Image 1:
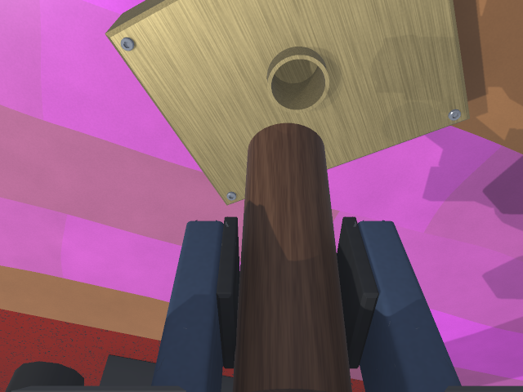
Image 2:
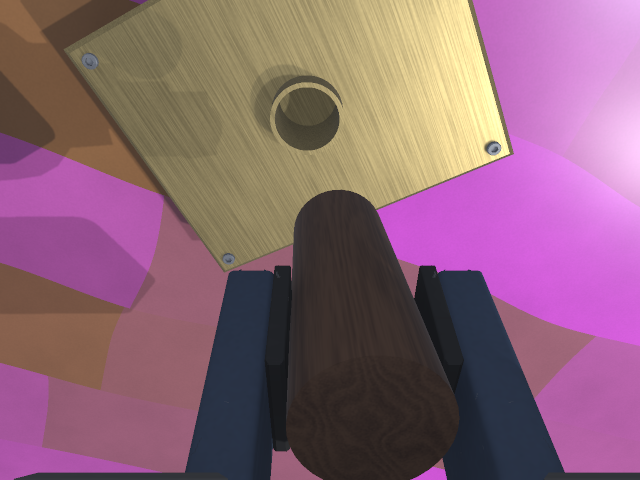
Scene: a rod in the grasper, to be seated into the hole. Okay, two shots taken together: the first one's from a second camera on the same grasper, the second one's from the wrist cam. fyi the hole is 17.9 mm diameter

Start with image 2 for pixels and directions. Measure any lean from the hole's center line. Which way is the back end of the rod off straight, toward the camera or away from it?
Toward the camera, by 9.4°.

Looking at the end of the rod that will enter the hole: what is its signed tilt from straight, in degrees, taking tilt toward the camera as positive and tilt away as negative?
-9.4°

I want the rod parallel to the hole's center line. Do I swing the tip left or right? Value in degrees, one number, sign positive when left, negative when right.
-1.4

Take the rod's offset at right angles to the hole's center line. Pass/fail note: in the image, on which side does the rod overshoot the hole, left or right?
Right

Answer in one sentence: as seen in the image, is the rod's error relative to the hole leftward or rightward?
Its error is rightward.

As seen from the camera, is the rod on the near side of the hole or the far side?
far

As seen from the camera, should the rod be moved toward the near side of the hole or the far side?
near
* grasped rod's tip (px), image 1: [286, 152]
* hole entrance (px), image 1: [298, 85]
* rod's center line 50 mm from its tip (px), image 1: [291, 386]
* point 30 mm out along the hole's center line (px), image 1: [305, 134]
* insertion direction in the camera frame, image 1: [0.01, -0.66, 0.75]
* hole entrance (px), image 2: [307, 120]
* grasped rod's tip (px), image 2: [337, 231]
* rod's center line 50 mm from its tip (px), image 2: [369, 409]
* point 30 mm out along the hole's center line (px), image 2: [306, 164]
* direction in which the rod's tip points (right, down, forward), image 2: [-0.03, -0.40, 0.92]
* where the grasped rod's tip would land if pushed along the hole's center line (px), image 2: [330, 142]
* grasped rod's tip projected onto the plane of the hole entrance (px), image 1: [279, 66]

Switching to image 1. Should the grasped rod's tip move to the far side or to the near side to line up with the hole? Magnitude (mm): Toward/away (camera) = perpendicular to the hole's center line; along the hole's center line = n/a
far side, 7.4 mm

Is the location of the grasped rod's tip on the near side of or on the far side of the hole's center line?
near side

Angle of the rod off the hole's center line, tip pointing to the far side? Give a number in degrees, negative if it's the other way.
-9.1
